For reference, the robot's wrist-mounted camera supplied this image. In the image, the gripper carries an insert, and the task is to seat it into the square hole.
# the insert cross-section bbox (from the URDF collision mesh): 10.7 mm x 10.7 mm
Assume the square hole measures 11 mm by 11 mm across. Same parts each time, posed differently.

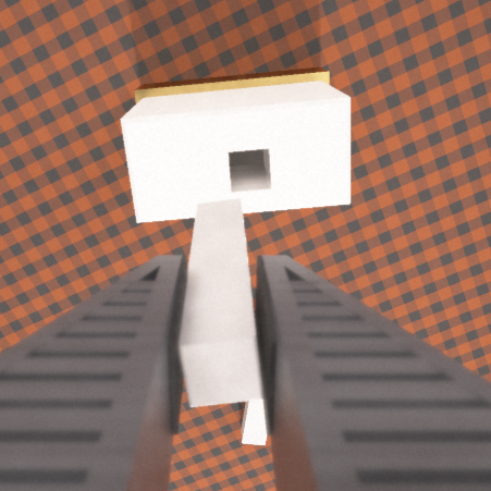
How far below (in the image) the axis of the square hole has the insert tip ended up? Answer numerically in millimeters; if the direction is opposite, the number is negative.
8.8
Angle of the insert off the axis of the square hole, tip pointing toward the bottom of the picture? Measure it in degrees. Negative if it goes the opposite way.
0.0
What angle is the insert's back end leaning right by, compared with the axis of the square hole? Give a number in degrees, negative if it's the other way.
0.0
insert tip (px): [221, 221]
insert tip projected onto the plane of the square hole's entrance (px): [221, 203]

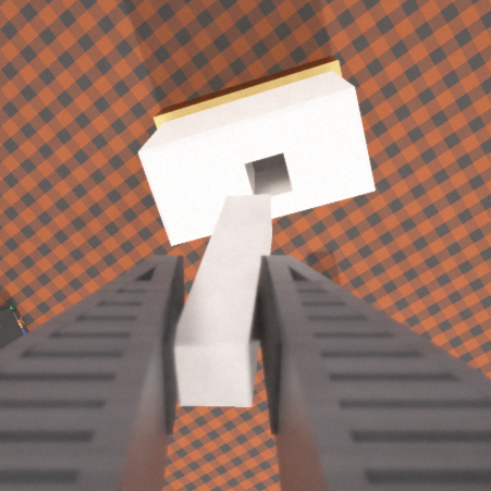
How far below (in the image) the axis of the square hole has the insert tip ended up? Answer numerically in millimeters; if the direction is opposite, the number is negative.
4.8
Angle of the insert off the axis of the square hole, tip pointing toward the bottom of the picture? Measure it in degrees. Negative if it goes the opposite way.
-1.0
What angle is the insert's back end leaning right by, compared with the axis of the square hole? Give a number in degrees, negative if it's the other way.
-3.8
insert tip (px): [249, 215]
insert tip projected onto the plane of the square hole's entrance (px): [250, 194]
